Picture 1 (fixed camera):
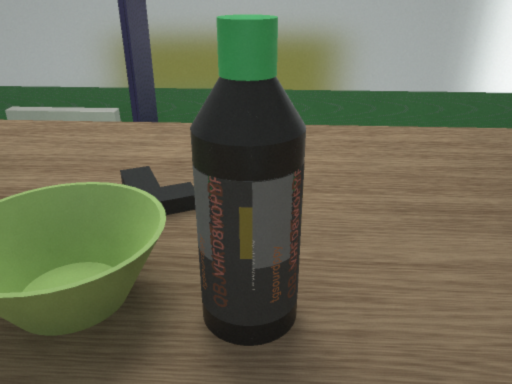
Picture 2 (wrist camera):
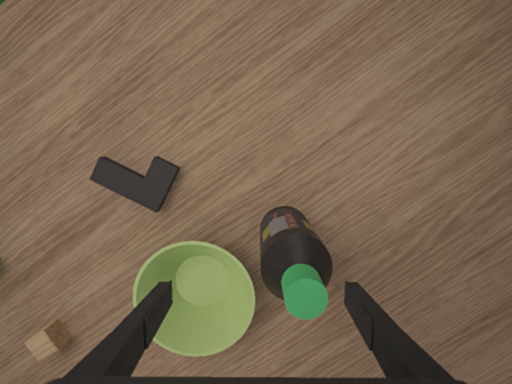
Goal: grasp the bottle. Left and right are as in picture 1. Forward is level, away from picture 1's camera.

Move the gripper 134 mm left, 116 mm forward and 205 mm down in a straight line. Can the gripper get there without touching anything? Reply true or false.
true
